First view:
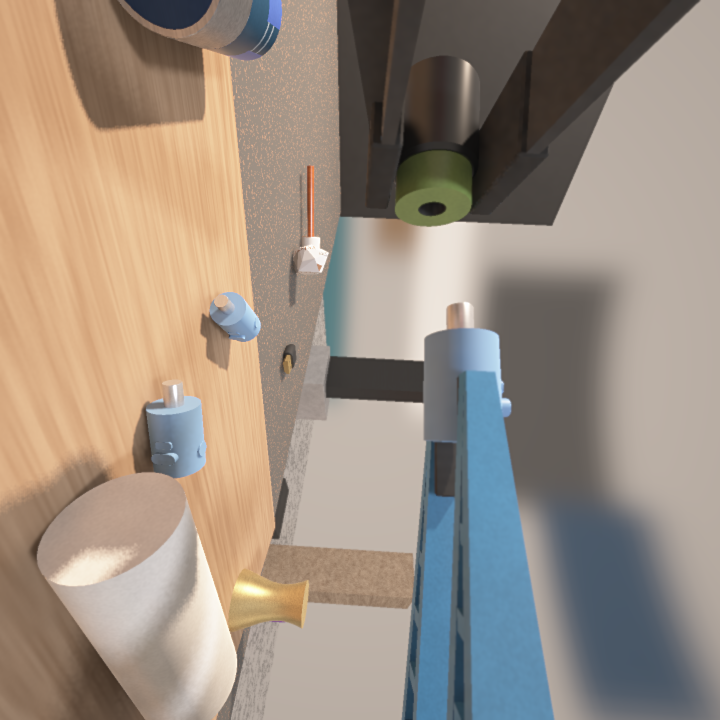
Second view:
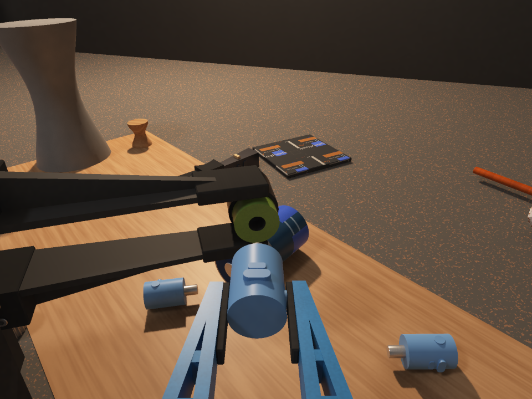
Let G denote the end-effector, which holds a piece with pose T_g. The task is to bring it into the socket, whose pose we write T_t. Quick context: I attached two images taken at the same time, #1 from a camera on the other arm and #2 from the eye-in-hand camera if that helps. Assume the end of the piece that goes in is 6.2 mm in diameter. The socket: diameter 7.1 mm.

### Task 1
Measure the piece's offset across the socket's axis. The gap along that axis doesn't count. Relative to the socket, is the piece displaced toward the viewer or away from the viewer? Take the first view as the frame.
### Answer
Toward the viewer
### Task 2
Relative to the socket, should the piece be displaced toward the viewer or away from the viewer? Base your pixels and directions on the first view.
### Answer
Away from the viewer
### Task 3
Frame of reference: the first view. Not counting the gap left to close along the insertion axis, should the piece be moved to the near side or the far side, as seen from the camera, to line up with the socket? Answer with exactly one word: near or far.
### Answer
far
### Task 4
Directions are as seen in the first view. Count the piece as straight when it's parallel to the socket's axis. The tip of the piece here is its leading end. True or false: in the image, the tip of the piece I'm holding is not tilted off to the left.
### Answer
False
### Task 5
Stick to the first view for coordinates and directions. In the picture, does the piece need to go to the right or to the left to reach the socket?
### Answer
It needs to go to the left.
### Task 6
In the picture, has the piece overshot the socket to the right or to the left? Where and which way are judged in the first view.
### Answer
It has overshot to the right.
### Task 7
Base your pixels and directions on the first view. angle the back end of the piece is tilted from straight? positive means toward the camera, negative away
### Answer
+8.3°
